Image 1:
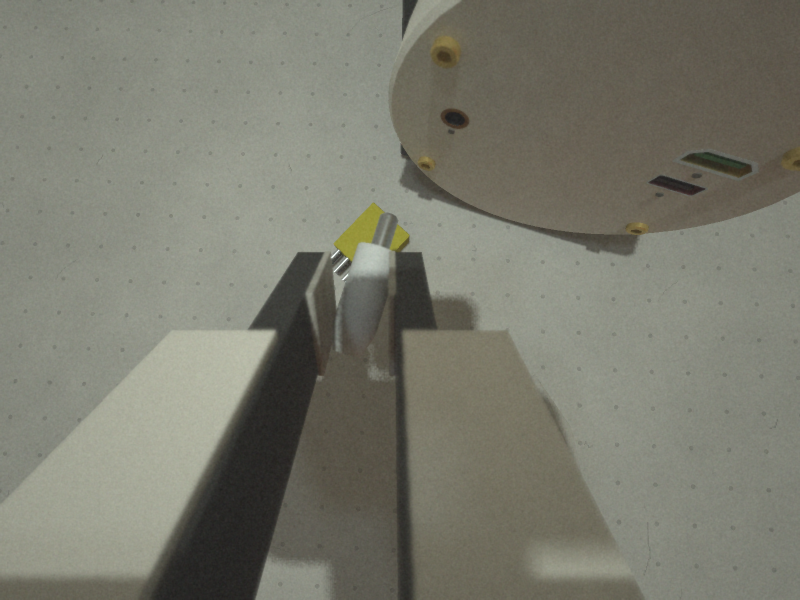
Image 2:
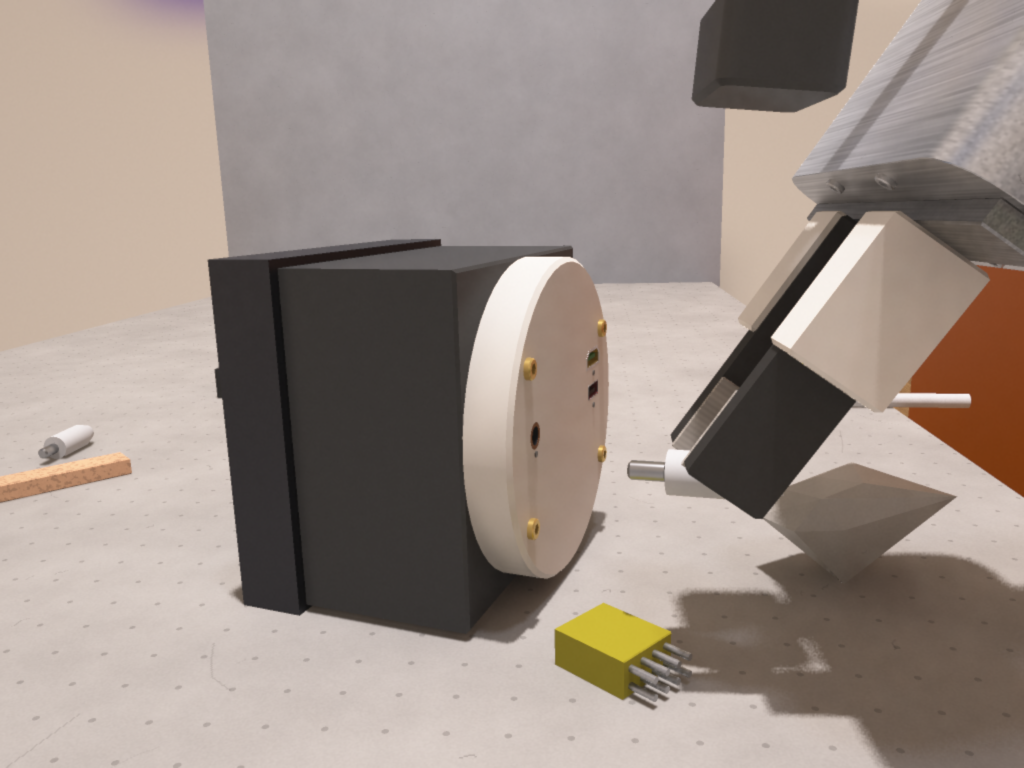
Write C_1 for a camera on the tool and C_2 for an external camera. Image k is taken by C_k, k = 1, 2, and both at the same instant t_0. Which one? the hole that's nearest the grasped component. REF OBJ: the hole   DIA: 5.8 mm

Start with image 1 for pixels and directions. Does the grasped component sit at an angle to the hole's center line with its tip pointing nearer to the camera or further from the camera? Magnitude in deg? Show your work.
If it were straight, the grasped component would be seen about 72° from end-on
It's seen about 71° from end-on
Its rear end leans 72 - 71 = 1° nearer to the camera, so its tip points further from the camera
Answer: 1 degree further
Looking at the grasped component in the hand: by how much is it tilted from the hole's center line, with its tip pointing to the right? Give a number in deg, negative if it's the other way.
-1
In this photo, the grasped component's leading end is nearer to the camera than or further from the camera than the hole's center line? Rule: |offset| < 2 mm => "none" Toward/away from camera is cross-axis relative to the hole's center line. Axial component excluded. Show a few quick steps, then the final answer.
Image 1: tip at (390, 215), hole at (454, 118)
Image 2: tip at (628, 469), hole at (535, 435)
Let g be the gap along the axis, d the offset away from image 1's camera, and s the offset to the right in image 1
s ≈ -8.7 mm
In image 1 it looks 28.2 mm out along the axis: 0.83 g + 0.56 d + 0.03 s = 28.2
In image 2 it looks 7.1 mm across the axis (down is positive): 0.98 d - 0.22 s = 7.1
Solving: g = 30.7 mm, d = 5.3 mm
Answer: Further
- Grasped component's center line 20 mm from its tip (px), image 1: (369, 281)
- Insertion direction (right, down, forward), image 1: [0.32, -0.94, 0.09]
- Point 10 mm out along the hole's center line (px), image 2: (567, 438)
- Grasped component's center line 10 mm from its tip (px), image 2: (664, 471)
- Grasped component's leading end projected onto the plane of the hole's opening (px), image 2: (525, 459)
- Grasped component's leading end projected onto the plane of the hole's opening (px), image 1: (422, 119)
